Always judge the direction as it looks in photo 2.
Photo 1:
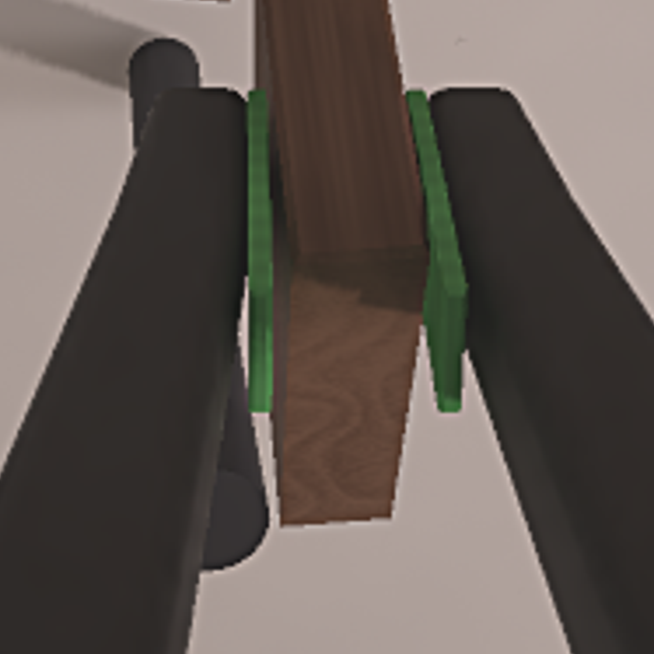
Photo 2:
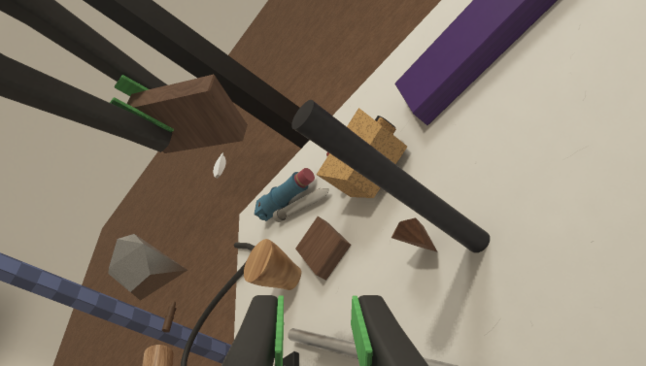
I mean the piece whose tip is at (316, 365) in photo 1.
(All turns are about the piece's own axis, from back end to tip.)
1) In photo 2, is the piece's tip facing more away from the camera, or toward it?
toward
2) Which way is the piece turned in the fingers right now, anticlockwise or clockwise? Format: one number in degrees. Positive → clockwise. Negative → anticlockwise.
+5
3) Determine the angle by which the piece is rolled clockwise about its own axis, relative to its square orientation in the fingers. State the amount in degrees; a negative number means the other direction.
+5
